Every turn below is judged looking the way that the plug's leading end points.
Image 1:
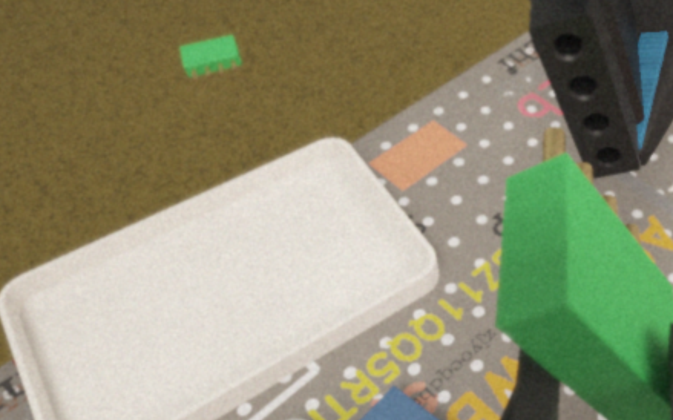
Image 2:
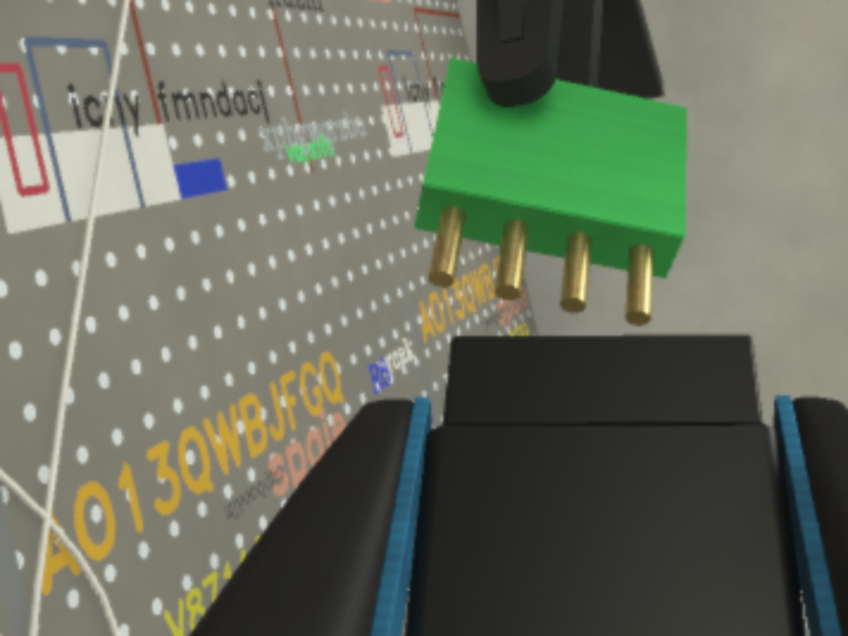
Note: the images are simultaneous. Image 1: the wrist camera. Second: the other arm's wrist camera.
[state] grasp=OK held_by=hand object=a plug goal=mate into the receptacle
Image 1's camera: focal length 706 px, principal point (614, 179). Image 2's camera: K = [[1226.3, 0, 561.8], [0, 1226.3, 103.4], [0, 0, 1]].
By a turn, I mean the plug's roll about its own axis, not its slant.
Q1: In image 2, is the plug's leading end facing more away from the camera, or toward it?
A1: Toward
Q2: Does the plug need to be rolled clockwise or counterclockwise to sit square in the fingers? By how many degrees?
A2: Clockwise, 28 degrees
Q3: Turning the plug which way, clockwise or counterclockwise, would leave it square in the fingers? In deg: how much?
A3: Clockwise, 28 degrees
